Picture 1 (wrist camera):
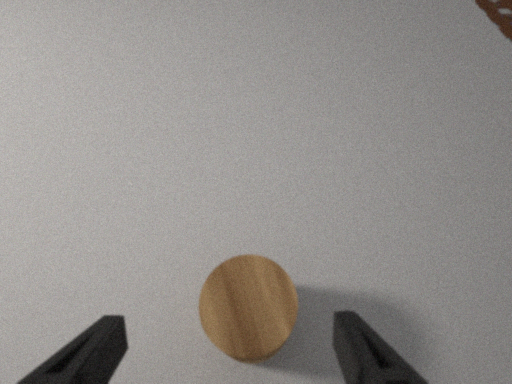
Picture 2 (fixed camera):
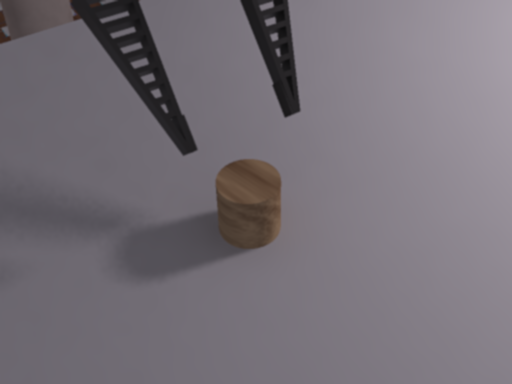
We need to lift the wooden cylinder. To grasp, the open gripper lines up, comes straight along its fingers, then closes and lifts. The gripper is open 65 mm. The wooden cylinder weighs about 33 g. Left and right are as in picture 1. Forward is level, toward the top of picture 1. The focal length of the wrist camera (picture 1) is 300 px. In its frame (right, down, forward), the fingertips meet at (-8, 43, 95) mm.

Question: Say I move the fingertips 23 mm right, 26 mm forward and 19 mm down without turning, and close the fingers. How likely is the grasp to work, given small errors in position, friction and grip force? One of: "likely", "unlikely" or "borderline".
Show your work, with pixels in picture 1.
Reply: Open fingertips: (213, 268) and (370, 265)
Their height above the table: 48 mm
Way in: clear.
Between the pads: nothing. They close 4 mm short of it.
Answer: unlikely

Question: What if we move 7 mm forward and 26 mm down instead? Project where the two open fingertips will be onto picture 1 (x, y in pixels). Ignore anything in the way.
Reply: (155, 322) and (317, 319)

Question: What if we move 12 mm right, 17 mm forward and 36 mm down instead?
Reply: (192, 302) and (338, 299)

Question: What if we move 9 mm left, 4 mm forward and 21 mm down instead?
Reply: (126, 327) and (295, 324)
